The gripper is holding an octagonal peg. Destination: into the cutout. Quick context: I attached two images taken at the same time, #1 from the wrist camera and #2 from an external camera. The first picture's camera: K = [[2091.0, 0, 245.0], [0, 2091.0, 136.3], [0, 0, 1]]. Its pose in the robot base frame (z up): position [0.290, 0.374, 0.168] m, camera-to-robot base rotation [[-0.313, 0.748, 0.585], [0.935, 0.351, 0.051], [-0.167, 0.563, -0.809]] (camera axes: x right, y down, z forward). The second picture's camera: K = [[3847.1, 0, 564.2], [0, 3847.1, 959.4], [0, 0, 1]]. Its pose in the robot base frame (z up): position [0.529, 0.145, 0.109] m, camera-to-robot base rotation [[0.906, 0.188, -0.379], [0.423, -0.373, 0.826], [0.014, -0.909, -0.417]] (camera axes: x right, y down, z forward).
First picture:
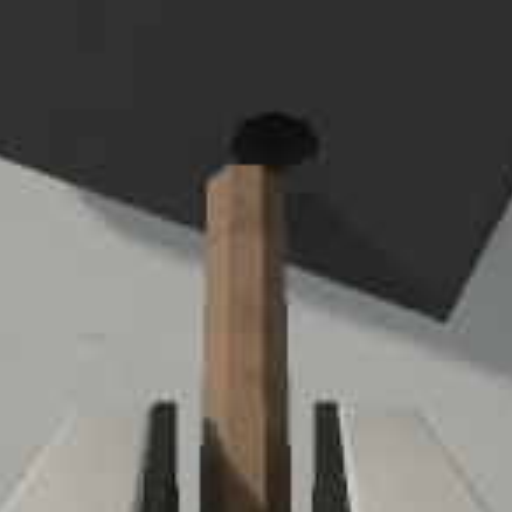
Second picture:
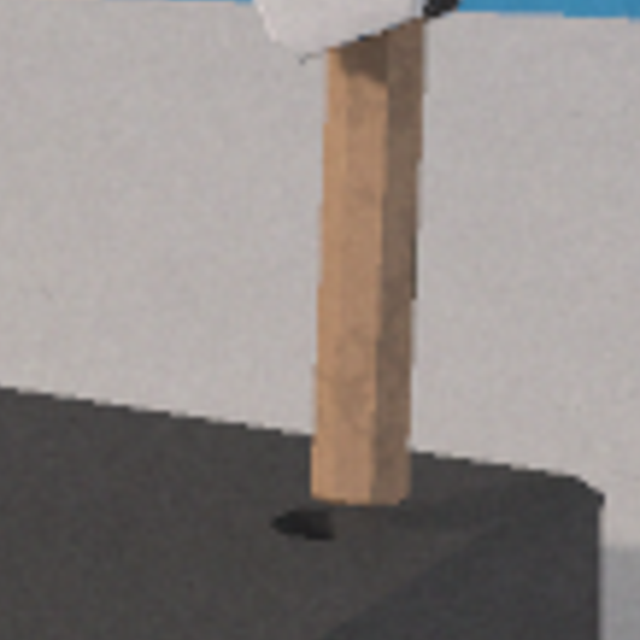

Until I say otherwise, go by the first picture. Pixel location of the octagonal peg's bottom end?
[245, 191]
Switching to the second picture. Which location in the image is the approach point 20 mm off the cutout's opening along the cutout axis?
[322, 259]
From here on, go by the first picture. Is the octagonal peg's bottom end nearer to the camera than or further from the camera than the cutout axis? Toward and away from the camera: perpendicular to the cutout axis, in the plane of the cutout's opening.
further
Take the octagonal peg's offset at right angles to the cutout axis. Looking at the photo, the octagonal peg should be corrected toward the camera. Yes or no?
Yes
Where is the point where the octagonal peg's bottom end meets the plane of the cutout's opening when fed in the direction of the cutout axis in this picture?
[250, 174]
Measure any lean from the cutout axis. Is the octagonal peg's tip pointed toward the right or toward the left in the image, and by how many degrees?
Toward the left, 10°
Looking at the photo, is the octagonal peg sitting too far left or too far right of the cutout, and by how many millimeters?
Too far left, 1.6 mm
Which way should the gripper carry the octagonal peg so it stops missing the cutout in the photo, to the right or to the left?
It should carry it to the right.
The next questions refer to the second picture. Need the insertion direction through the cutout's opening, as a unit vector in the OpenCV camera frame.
[-0.01, 0.91, 0.42]
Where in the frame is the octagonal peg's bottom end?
[358, 499]
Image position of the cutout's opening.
[325, 523]
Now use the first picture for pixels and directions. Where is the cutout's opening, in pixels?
[276, 149]
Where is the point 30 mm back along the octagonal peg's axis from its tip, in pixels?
[245, 431]
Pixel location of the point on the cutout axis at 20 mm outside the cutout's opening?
[237, 291]
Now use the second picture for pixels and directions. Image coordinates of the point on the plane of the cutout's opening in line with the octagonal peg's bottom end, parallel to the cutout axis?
[359, 535]
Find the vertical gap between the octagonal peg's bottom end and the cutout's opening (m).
0.0027 m
